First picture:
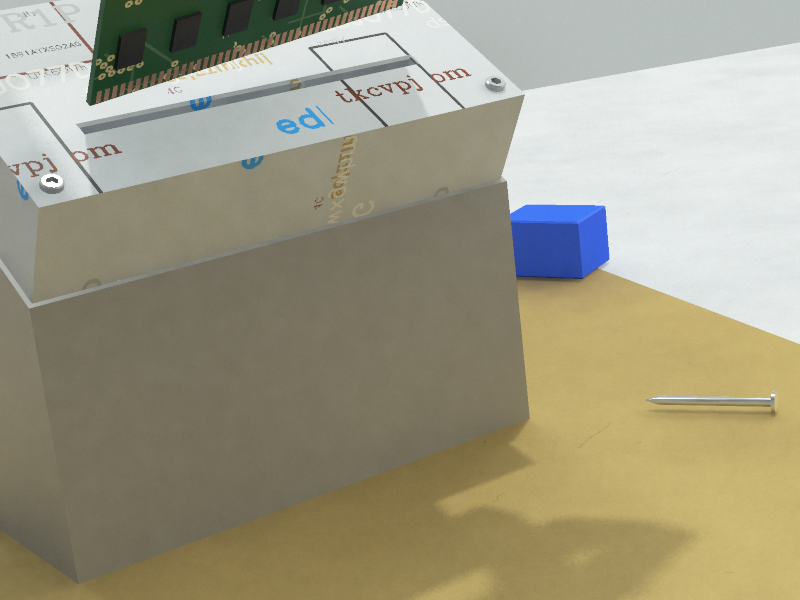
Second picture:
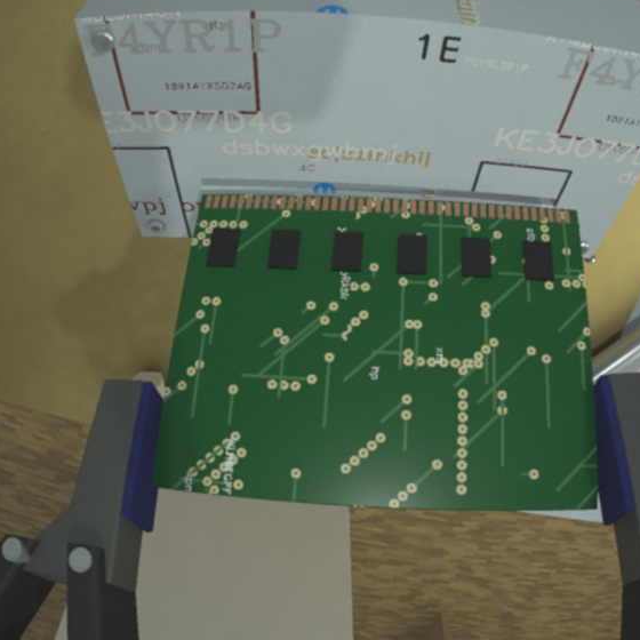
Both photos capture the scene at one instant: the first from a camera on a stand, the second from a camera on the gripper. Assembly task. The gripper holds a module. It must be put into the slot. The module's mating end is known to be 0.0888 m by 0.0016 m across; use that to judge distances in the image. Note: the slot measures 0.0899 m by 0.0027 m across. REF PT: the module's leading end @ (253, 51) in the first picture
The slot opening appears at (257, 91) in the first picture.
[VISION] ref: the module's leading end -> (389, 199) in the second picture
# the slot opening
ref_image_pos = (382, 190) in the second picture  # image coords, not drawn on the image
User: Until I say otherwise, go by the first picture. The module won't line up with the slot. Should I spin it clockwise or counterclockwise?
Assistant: Spin it 5° clockwise.
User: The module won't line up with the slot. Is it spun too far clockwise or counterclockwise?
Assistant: It's spun 5° too far counterclockwise.
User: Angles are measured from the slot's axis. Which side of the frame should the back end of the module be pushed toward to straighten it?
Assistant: Left
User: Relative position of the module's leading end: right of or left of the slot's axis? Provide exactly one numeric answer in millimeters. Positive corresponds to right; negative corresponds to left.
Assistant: -2.5
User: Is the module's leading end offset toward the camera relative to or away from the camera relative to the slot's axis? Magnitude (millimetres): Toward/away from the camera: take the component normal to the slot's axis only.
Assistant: away, 4.9 mm
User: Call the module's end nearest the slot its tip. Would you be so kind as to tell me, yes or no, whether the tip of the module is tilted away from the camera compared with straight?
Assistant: Yes
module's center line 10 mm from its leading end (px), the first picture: (261, 18)
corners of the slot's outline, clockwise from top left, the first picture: (84, 124), (406, 57), (412, 63), (89, 131)
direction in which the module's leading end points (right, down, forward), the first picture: [-0.24, 0.63, 0.74]
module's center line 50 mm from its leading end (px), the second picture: (378, 415)
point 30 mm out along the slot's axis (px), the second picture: (384, 293)
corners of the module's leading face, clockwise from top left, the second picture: (210, 193), (568, 208), (566, 212), (212, 197)
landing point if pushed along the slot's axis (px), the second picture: (388, 175)
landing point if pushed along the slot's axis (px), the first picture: (249, 78)
